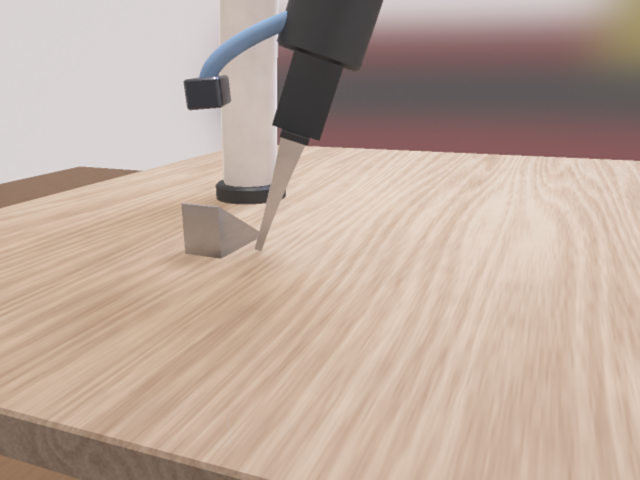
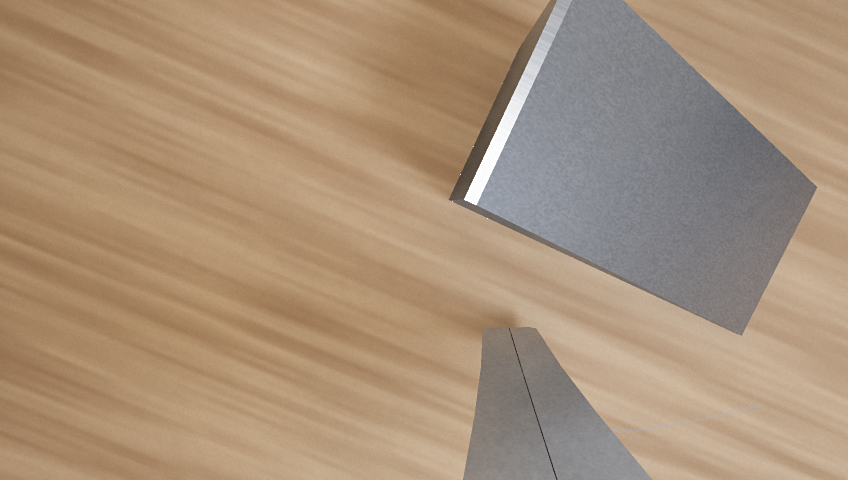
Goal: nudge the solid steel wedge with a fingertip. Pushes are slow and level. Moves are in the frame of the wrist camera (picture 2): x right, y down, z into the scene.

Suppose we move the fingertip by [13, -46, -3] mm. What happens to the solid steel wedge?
It slides, and turns clockwise by about 20° (seen from above).
